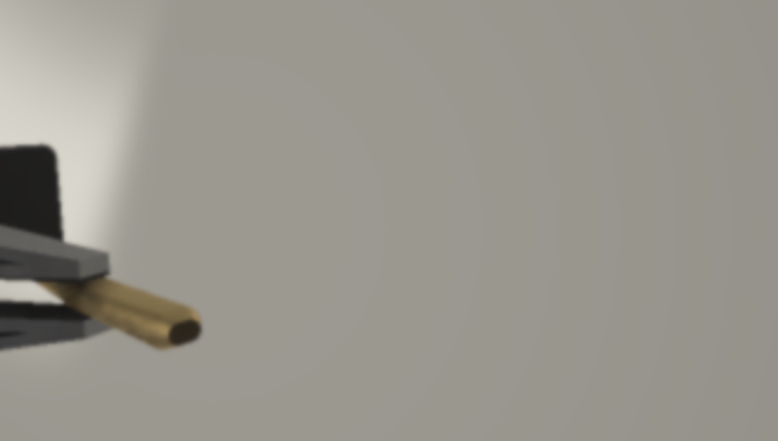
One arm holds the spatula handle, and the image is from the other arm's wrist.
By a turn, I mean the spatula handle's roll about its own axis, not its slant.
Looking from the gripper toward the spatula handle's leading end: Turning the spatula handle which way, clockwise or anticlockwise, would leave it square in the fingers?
Anticlockwise

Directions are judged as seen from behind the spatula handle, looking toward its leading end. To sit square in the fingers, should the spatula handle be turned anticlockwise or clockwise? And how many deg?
Anticlockwise, 8 deg

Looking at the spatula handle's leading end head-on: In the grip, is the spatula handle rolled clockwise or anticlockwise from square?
Anticlockwise
